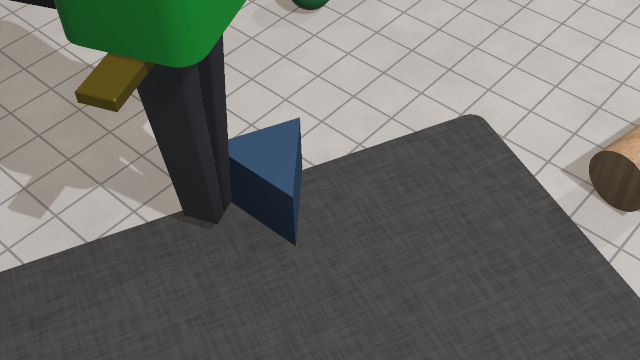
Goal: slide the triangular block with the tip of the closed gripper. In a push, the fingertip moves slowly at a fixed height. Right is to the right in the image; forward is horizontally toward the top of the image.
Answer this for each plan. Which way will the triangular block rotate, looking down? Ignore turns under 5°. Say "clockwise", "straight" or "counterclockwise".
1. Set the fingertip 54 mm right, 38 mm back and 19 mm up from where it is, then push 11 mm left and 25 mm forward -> straight
